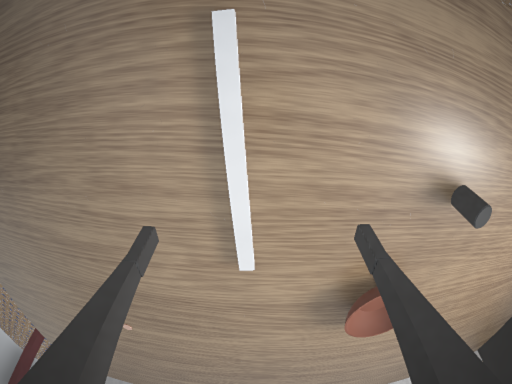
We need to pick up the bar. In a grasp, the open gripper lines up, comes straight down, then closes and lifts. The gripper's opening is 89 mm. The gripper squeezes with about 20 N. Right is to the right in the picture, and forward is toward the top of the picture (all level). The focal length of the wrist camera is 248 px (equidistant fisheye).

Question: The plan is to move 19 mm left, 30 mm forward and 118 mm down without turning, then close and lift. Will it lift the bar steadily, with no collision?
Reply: Yes

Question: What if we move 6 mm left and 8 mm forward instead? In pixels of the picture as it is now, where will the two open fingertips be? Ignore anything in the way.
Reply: (141, 218) and (346, 216)

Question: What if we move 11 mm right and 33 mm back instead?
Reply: (191, 283) and (358, 278)

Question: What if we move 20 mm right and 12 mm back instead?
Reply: (202, 254) and (384, 248)

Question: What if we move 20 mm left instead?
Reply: (120, 231) and (313, 233)

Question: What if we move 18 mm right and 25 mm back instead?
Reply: (202, 273) and (373, 266)

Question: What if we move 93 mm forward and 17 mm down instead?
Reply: (144, 14) and (367, 13)

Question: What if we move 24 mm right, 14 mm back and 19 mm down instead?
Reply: (217, 234) and (376, 229)

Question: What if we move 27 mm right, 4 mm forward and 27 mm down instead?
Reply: (221, 196) and (383, 194)
